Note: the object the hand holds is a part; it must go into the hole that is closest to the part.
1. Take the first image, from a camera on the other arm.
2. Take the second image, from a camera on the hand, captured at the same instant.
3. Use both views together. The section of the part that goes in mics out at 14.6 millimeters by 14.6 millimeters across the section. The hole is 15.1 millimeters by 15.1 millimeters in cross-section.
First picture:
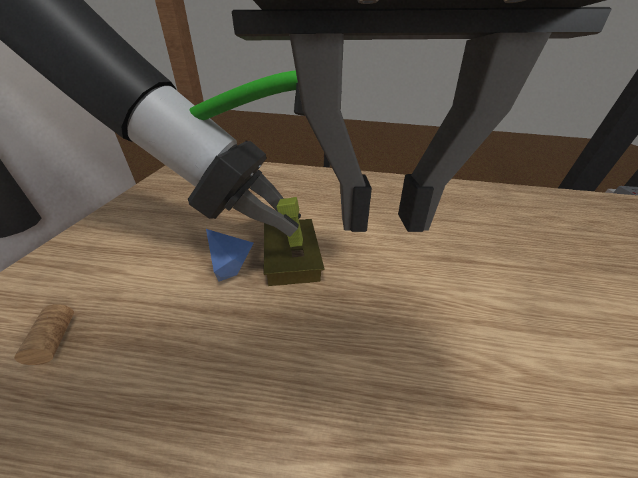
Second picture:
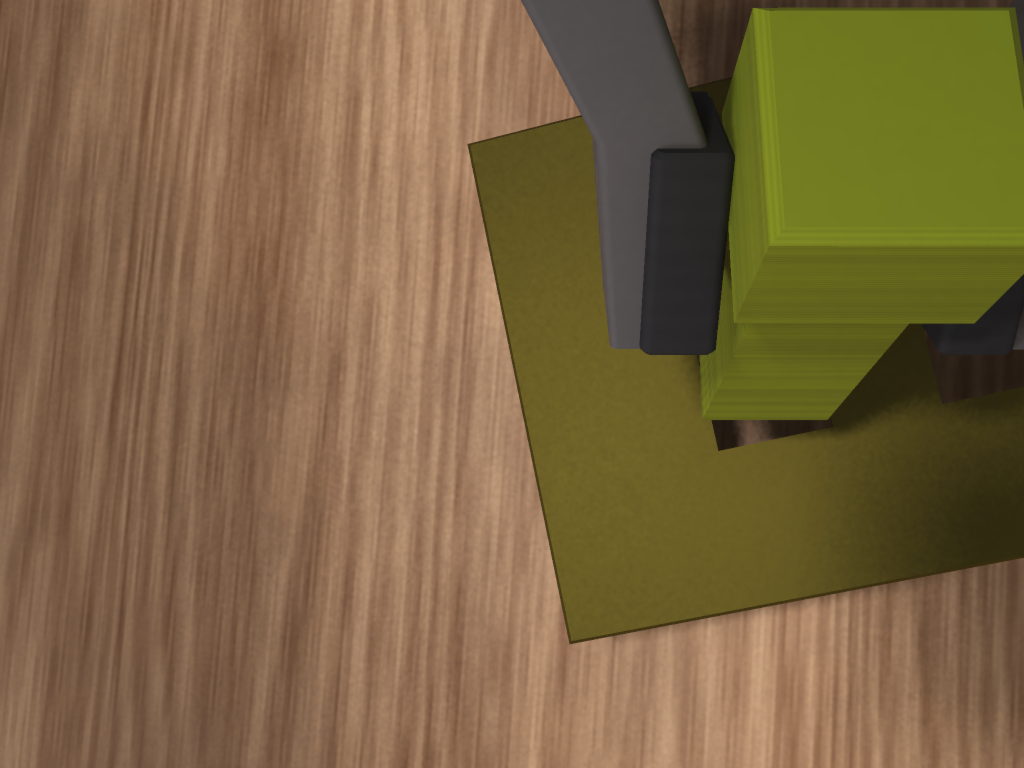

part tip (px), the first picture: (296, 243)
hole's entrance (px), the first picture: (297, 252)
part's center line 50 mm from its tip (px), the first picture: (287, 205)
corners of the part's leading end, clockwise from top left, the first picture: (292, 241), (302, 240), (301, 245), (290, 247)
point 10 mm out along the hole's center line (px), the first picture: (297, 246)
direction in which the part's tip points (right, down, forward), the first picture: [0.16, 0.87, 0.47]
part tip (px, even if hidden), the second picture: (760, 362)
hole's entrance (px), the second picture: (762, 383)
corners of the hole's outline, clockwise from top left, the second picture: (693, 340), (806, 314), (833, 426), (718, 451)
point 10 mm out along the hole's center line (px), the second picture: (765, 374)
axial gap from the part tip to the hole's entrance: 15 mm
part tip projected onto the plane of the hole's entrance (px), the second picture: (755, 376)
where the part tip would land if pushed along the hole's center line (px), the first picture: (296, 253)

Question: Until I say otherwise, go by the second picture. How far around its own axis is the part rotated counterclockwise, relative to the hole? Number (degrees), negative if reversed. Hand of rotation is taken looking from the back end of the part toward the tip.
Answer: -11

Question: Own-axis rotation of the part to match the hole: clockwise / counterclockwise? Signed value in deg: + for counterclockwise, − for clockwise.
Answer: 11

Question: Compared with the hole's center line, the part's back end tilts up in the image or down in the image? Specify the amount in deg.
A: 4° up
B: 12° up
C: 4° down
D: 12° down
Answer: B

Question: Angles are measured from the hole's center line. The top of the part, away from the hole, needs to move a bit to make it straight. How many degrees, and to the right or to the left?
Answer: 9° to the left

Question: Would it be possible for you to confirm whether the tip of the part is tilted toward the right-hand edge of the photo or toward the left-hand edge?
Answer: It is tilted toward the left-hand edge.

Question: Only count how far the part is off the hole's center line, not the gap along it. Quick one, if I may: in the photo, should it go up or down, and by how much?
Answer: Down, 1 mm
